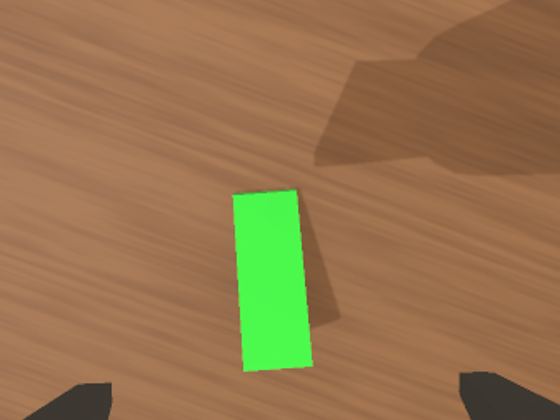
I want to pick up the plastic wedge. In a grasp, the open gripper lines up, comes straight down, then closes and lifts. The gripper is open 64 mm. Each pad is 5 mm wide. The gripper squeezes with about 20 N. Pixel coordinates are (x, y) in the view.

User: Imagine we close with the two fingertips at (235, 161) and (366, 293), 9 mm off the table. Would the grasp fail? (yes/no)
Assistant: yes
